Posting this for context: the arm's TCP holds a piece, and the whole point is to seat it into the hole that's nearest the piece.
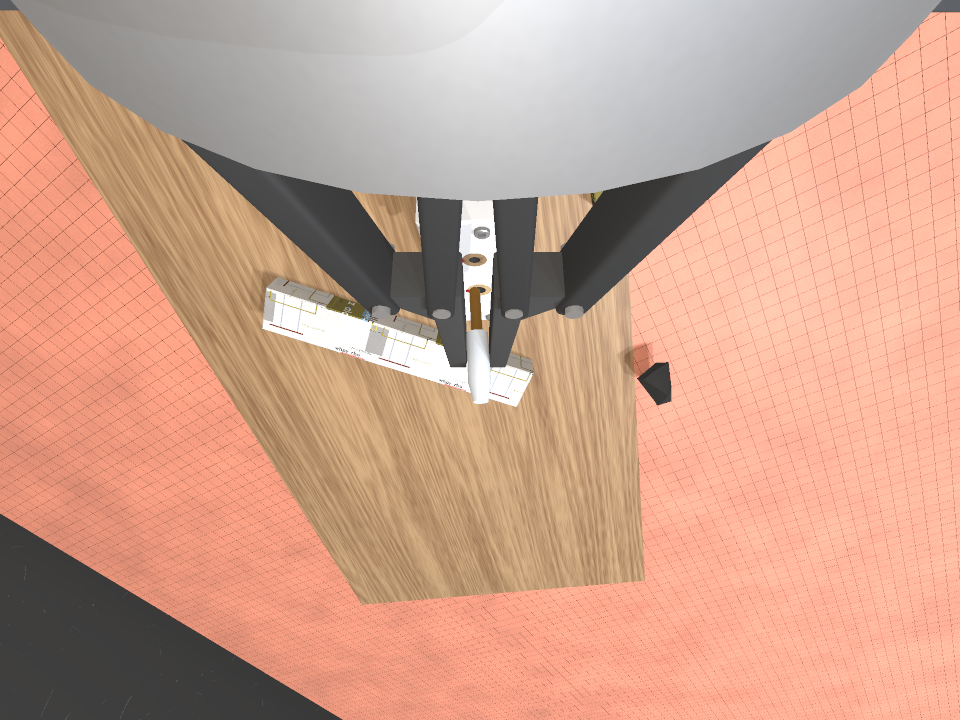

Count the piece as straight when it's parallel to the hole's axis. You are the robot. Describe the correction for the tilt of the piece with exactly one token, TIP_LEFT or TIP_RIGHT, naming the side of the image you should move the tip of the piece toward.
TIP_RIGHT
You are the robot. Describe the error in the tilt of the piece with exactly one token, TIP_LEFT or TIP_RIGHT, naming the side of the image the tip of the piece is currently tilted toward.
TIP_LEFT
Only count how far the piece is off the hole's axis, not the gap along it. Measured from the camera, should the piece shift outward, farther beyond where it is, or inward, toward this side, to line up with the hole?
Outward
